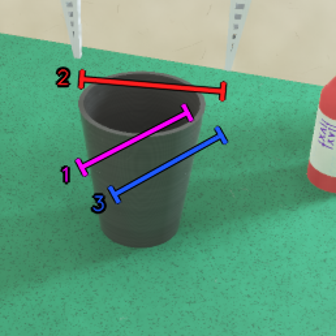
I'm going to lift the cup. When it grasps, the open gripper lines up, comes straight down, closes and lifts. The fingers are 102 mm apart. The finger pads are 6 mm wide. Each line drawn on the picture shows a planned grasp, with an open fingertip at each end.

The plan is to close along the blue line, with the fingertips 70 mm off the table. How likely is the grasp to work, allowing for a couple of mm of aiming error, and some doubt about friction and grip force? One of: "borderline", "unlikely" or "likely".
unlikely
